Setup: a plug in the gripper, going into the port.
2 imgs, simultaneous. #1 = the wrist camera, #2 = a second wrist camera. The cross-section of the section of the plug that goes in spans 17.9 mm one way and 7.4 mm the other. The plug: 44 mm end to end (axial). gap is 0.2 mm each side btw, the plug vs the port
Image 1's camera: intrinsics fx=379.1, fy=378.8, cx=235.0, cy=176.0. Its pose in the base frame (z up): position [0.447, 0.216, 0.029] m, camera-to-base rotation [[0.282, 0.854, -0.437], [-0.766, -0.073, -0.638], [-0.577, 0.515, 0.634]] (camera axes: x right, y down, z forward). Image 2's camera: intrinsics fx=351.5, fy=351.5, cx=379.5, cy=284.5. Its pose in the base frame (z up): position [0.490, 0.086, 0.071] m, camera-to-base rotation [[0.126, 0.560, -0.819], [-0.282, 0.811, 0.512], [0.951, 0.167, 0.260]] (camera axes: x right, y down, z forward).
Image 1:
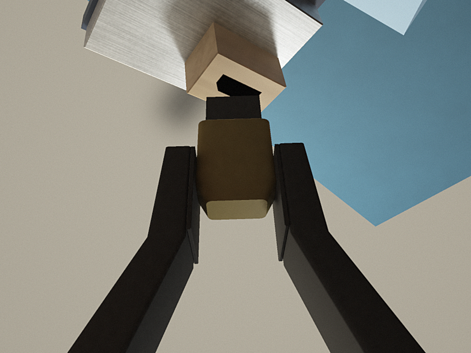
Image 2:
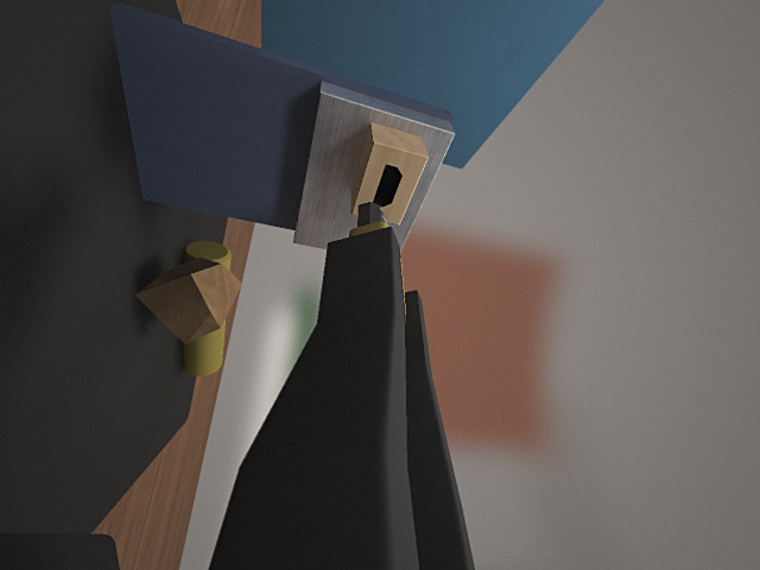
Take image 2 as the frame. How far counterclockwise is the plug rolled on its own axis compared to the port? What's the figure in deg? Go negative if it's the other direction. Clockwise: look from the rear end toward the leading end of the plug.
36
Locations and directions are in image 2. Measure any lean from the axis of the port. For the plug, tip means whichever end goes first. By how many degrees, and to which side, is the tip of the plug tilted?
3° to the right
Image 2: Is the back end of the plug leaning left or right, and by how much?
Left, 3°
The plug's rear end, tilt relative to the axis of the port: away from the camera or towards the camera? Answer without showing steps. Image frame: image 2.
away
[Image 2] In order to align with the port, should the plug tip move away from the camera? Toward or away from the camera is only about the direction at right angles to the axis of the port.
no
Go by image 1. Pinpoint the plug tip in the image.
(233, 104)
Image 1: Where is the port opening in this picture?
(237, 90)
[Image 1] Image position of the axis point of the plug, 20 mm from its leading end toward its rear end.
(234, 146)
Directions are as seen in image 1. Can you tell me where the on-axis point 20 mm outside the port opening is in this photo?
(244, 129)
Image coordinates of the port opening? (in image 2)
(387, 187)
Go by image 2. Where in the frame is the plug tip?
(375, 220)
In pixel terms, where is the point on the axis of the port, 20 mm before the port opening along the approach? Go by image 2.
(392, 217)
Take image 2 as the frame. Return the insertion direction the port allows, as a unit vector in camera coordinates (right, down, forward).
[-0.07, -0.72, 0.70]
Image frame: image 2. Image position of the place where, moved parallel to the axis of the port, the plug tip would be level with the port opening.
(373, 199)
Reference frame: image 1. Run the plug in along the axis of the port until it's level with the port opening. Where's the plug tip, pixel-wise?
(228, 76)
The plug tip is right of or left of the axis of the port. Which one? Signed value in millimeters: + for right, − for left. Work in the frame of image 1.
-2.3
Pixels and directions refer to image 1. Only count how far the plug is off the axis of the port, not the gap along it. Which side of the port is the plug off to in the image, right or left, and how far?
Left, 2.3 mm
